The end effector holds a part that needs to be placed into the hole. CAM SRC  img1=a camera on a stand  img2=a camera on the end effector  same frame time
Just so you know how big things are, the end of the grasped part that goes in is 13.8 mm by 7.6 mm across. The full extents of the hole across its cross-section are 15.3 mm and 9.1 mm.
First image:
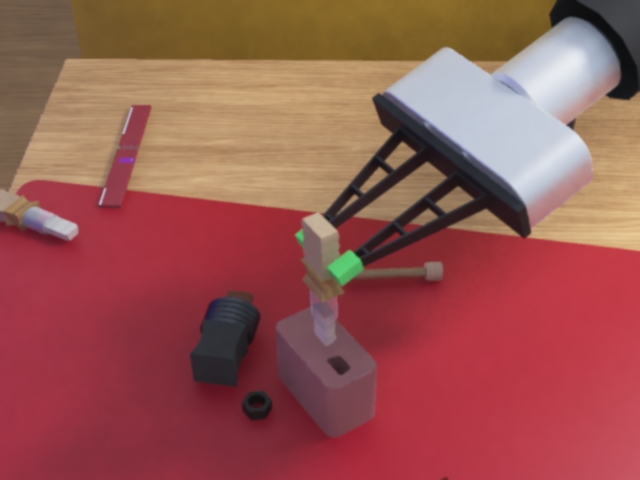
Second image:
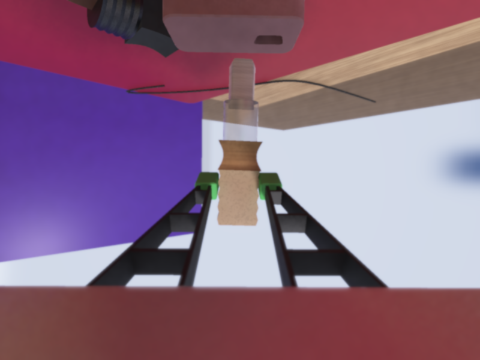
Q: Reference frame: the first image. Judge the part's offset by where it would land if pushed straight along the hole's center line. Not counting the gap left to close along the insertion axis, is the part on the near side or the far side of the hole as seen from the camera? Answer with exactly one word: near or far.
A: far
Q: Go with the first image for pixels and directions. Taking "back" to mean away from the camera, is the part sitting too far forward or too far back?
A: too far back
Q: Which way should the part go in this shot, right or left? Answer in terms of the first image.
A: It should go right.
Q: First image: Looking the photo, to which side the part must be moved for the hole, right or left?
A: Right
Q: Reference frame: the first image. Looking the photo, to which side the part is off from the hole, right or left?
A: Left
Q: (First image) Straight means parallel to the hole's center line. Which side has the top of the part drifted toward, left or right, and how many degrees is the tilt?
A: Left, 2°
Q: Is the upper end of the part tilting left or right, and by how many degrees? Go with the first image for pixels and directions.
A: Left, 2 degrees
